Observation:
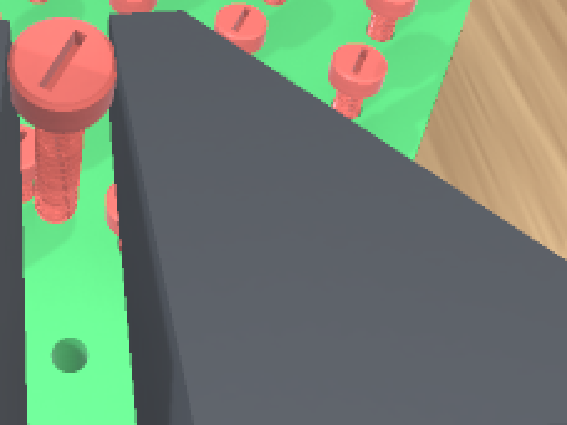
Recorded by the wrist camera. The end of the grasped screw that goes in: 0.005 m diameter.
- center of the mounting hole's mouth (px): [69, 355]
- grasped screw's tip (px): [55, 204]
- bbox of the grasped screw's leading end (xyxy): [35, 185, 76, 224]
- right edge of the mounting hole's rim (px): [88, 353]
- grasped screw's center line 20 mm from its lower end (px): [59, 126]
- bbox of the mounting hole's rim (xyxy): [51, 337, 87, 373]
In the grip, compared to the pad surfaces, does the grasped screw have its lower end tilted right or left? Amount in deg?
3° left
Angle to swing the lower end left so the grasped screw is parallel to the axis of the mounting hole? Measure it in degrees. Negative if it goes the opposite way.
-3
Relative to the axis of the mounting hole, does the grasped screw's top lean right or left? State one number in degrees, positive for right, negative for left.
3
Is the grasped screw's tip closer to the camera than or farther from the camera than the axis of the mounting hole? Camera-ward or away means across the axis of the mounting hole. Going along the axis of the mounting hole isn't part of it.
closer
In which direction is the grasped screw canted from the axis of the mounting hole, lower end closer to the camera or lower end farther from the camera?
farther
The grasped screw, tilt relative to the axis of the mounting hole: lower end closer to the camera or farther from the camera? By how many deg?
11° farther
